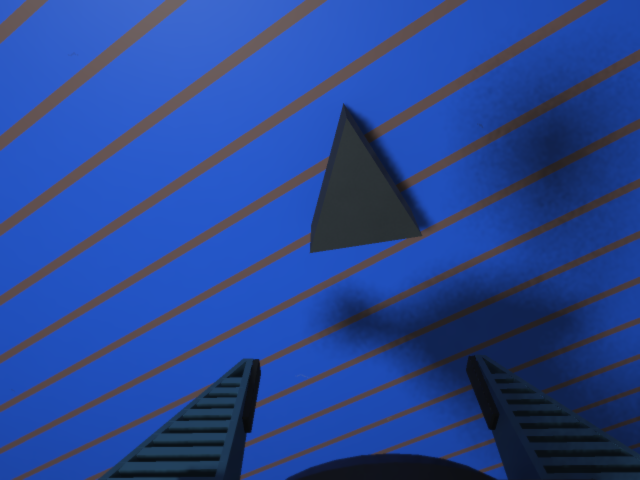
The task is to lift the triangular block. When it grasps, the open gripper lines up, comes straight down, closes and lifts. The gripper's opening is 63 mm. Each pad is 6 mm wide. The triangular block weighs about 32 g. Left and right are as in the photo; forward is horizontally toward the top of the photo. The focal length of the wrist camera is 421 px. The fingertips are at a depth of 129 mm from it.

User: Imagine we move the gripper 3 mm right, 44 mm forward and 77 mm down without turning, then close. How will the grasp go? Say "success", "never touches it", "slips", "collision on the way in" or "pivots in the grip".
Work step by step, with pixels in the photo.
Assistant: Open fingertips: (283, 148) and (435, 145)
Their height above the table: 12 mm
Way in: clear.
The fingers overlap it by 15 mm from their tips.
Width at the pads: 15 mm
Once gripped, the pads press on it about 25° from head-on.
Weight: about 32 g
Center of mass: (357, 193), 20 mm horizontally from the middle of where it's gripped
The pads can hold that.
Answer: success

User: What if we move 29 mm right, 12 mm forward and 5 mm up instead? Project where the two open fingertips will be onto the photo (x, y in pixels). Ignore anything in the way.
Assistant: (357, 348) and (581, 344)

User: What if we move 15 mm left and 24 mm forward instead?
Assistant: (201, 303) and (427, 299)
